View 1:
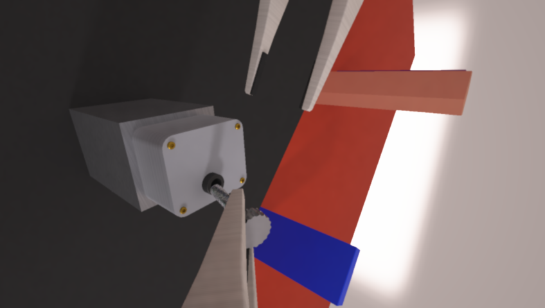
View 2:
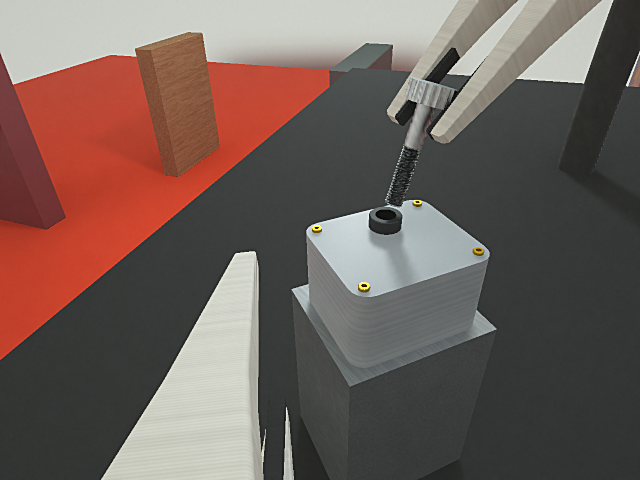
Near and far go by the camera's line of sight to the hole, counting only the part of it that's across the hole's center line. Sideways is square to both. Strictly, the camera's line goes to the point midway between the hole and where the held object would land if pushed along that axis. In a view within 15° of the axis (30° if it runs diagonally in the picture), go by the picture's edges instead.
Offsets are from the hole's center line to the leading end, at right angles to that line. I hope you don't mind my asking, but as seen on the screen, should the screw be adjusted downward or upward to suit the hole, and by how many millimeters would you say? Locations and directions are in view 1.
Upward, 3.0 mm
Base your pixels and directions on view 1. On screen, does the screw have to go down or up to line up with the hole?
Up
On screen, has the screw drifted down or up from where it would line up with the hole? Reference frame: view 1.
Down
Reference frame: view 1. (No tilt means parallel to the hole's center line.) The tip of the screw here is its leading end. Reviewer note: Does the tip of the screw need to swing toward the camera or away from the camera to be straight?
The tip needs to swing 12° toward the camera.
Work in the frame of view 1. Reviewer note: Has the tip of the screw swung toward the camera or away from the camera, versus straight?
The tip has swung 12° away from the camera.
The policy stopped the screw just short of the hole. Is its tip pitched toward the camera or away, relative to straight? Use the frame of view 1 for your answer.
Its tip is pitched away from the camera.
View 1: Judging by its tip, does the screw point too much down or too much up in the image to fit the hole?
up
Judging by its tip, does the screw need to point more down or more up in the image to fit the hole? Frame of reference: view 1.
down
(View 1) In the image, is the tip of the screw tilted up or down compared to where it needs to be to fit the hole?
up
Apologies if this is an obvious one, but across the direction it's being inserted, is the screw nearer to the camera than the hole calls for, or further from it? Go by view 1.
nearer
